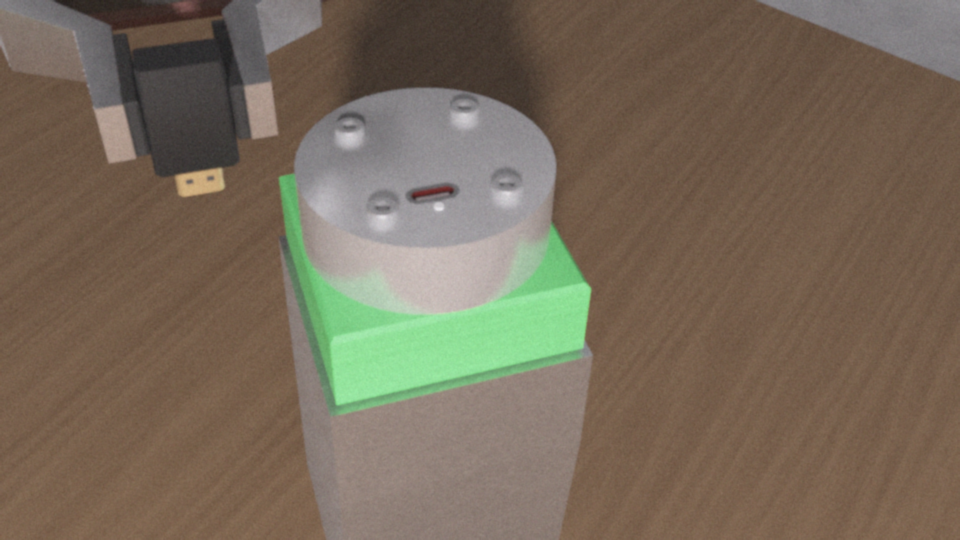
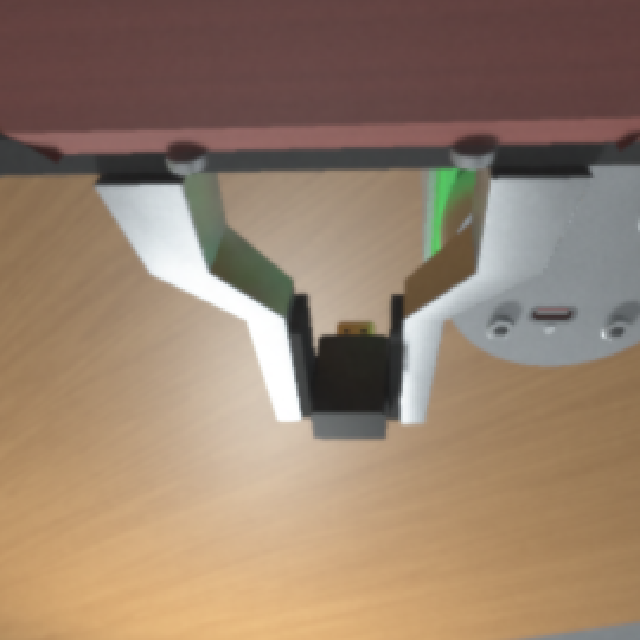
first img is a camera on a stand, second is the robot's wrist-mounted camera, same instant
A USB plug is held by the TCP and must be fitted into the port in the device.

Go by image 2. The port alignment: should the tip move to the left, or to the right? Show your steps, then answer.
Tip at (356, 325), port at (552, 314)
Gap along the axis ≈ 7.8 mm
Pushed straight in, it lands at (358, 302)
Its miss has a component of 192.8 px to the left
Scale that way ≈ 4.64 px/mm
Offset = 192.8 / 4.64 = 41.6 mm
Final answer: Right
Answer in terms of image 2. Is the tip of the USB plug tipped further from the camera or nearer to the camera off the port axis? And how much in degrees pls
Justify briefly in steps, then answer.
If it were straight, the USB plug would be seen about 41° from end-on
It's seen about 41° from end-on
Its tail end leans 41 - 41 = 0°
Final answer: 0°
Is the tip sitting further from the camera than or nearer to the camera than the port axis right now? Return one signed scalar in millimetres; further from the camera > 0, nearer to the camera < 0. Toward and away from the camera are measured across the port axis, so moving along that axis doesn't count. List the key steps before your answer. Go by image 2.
Image 2: tip at (356, 325), port at (552, 314)
Image 1: tip at (201, 190), port at (432, 193)
Let g be the gap along the axis, d the offset away from image 2's camera, and s the offset to the right in image 2
s ≈ -41.6 mm
In image 2 it looks -8.1 mm out along the axis: 0.67 g + 0.73 d + 0.16 s = -8.1
In image 1 it looks 0.6 mm out along the axis: 0.78 g - 0.58 d + 0.26 s = 0.6
Solving: g = 7.8 mm, d = -9.2 mm
Final answer: -9.2
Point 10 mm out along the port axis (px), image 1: (432, 151)
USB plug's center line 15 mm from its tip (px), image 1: (189, 121)
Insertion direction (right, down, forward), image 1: [-0.03, 0.73, 0.68]
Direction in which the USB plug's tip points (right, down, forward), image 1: [-0.03, 0.73, 0.68]
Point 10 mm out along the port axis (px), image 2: (559, 345)
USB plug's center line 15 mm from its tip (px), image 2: (352, 375)
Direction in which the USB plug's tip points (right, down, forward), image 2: [0.08, -0.75, 0.66]
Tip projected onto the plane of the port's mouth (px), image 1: (208, 223)
